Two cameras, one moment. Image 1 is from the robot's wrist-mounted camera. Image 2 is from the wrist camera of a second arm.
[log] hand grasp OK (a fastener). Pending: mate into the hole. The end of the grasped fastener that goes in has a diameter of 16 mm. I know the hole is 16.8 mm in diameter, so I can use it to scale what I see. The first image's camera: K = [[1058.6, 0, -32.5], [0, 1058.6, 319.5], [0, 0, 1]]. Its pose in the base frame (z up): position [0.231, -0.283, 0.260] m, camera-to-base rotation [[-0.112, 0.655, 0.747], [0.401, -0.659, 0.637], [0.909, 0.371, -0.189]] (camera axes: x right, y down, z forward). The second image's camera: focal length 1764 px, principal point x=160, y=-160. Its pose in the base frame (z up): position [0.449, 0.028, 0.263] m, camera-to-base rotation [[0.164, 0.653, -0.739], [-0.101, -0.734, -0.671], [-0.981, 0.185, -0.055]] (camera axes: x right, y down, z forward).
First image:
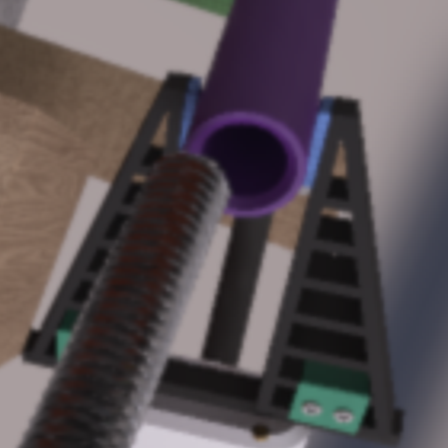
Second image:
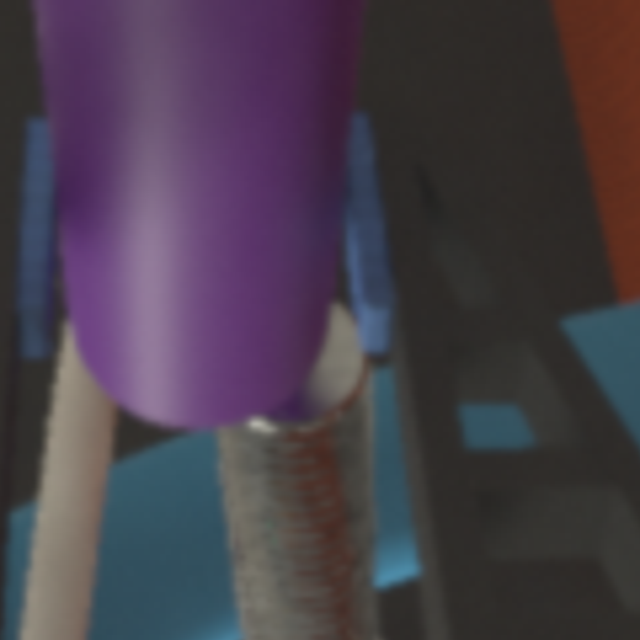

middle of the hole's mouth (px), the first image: x=241, y=166
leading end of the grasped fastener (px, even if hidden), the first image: x=188, y=184
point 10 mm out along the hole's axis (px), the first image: x=234, y=194
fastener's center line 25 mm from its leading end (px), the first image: x=151, y=272
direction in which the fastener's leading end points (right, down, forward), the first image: [0.39, -0.68, 0.62]
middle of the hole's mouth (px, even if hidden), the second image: x=200, y=306
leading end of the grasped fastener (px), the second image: x=288, y=353
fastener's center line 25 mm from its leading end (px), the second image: x=298, y=488
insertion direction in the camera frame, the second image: [-0.02, -0.70, -0.72]
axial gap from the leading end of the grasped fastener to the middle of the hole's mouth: 10 mm
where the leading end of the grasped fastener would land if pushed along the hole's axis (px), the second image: x=292, y=300
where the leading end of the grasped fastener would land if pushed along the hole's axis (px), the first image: x=197, y=156
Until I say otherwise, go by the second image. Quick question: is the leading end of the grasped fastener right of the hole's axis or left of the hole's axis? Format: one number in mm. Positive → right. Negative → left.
8
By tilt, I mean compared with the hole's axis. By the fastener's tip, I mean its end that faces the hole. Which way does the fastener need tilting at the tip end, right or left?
Right
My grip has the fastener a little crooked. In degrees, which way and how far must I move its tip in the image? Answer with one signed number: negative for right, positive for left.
-4°
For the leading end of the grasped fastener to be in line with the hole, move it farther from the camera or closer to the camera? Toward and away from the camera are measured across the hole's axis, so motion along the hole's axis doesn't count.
closer
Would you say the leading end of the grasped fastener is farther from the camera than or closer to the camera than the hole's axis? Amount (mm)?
1 mm farther
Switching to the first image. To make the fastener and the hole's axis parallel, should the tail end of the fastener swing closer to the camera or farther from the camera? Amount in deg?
6 deg closer
